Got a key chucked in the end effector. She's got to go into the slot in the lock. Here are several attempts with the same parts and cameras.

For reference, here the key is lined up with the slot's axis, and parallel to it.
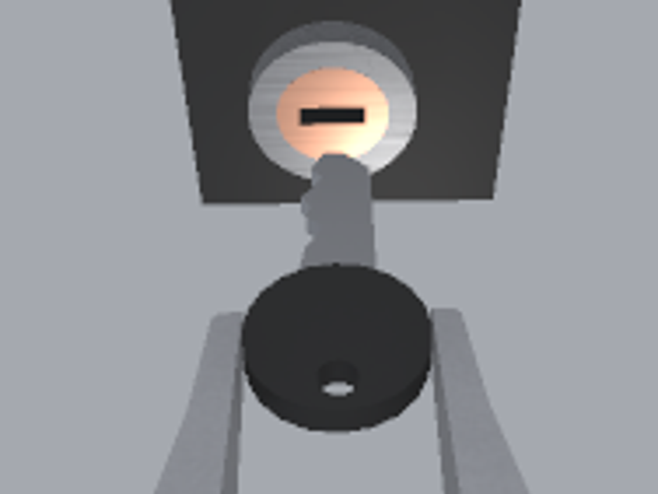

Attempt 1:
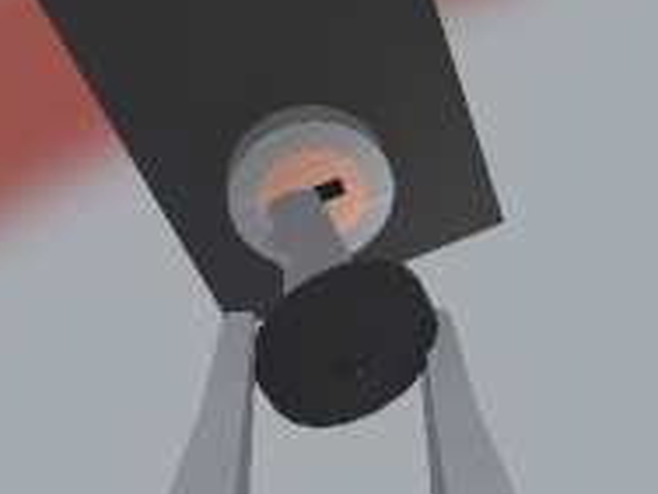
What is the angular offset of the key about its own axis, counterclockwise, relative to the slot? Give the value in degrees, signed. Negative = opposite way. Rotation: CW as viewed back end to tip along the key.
4
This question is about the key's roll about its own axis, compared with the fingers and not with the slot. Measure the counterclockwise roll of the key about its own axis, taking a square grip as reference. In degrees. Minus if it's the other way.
24
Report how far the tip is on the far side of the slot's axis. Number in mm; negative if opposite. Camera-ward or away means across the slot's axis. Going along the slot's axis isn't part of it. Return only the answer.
-2.9
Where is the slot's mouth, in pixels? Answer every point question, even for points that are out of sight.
(312, 197)
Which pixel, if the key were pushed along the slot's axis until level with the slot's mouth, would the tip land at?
(280, 184)

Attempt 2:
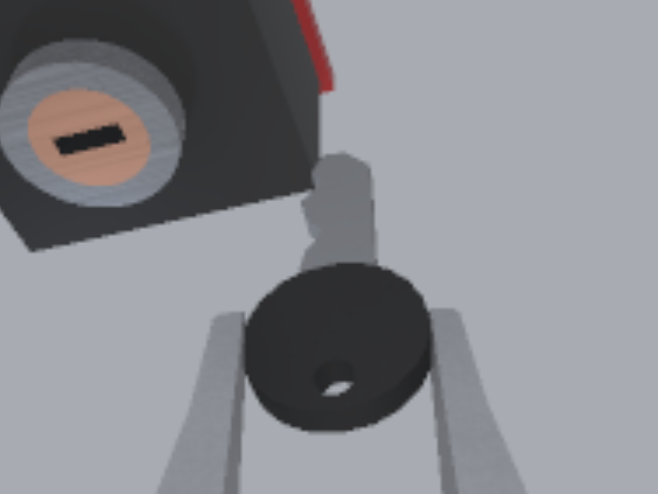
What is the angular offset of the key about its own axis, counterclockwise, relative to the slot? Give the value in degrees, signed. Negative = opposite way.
-5
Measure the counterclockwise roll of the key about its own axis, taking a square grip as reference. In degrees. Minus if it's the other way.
10
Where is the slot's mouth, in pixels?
(89, 139)
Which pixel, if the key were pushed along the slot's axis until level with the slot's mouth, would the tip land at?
(335, 149)

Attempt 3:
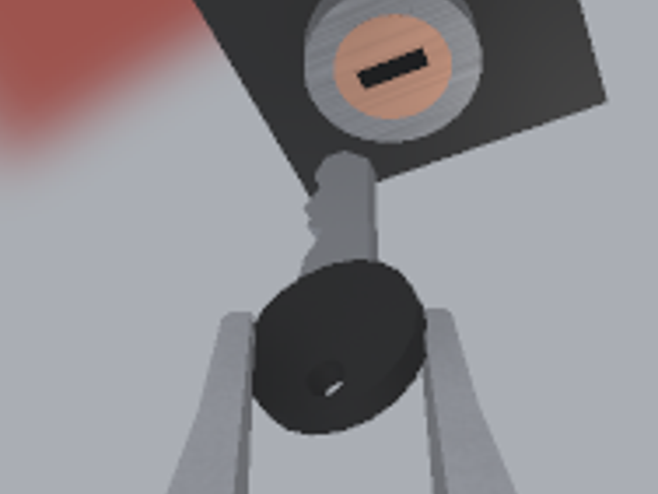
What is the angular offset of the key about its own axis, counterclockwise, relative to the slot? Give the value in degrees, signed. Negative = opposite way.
0
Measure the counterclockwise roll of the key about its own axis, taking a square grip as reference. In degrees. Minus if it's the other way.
23
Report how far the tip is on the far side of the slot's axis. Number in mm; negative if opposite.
7.7
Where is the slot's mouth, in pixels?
(392, 68)
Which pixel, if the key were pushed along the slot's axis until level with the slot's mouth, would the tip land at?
(339, 124)

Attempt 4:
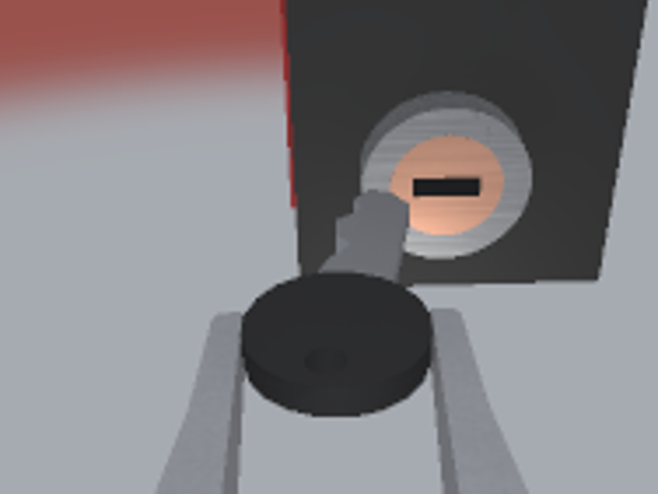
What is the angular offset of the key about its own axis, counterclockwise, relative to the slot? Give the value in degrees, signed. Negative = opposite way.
0
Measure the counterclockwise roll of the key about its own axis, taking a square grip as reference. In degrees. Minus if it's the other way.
0
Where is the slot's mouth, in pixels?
(446, 186)
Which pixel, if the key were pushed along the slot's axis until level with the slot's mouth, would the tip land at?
(377, 189)

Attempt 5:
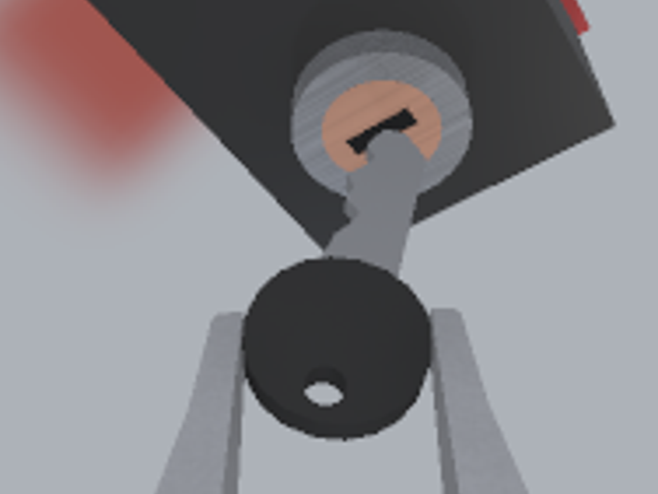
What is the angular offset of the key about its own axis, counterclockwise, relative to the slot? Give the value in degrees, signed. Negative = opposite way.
-40
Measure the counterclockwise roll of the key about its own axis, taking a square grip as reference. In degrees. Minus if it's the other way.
-6
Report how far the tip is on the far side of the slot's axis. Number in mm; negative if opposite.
-0.7
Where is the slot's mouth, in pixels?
(381, 131)
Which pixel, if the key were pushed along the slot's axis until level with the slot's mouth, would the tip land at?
(392, 125)

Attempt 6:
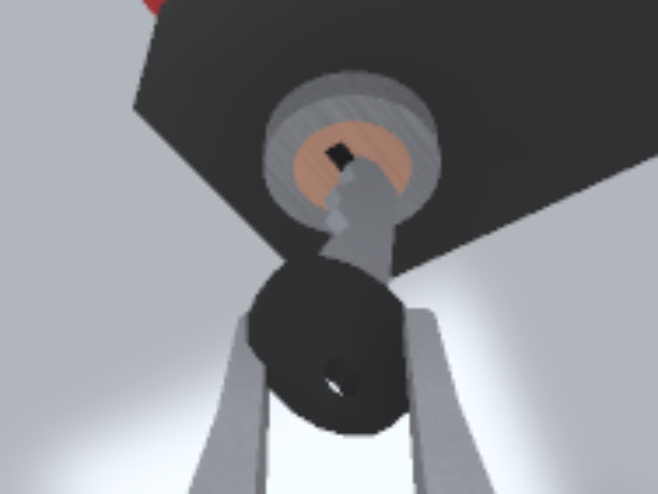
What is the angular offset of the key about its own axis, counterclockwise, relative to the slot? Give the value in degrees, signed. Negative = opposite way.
27
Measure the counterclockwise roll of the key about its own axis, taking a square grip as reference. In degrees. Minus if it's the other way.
-31
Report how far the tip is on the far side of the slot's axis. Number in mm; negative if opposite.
-0.7
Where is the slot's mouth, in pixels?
(352, 169)
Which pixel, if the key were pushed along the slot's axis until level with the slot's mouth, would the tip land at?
(363, 164)

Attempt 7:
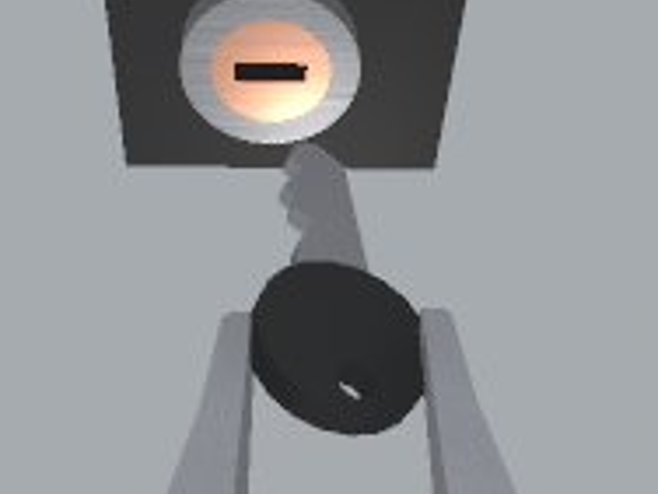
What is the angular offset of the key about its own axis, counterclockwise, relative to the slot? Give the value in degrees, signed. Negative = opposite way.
-18
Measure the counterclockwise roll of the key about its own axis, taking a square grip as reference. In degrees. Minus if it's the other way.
-23
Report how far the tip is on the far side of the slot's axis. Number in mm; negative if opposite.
5.8
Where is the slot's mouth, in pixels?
(271, 72)
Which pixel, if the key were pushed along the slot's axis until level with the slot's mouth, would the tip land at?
(301, 111)
